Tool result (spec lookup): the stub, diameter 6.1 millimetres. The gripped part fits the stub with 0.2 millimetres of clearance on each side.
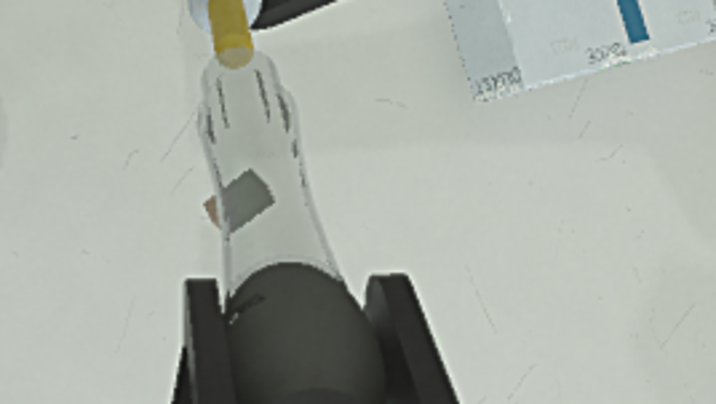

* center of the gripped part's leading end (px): (239, 82)
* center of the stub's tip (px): (235, 54)
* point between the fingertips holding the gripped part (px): (288, 311)
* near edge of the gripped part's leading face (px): (232, 47)
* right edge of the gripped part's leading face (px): (278, 74)
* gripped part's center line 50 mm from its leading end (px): (278, 268)
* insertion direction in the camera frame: [-0.01, -0.48, 0.87]
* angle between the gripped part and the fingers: 0°
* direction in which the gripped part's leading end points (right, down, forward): [-0.01, -0.49, 0.87]
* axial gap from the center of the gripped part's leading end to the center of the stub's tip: 10.0 mm
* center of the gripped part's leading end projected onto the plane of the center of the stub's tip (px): (234, 54)
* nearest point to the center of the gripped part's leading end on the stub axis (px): (240, 83)

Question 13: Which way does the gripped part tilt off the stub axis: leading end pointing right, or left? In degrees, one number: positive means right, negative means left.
0

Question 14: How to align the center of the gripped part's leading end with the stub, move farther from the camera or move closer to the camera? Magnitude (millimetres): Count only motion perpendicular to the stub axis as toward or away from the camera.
farther, 0.1 mm
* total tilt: 0°
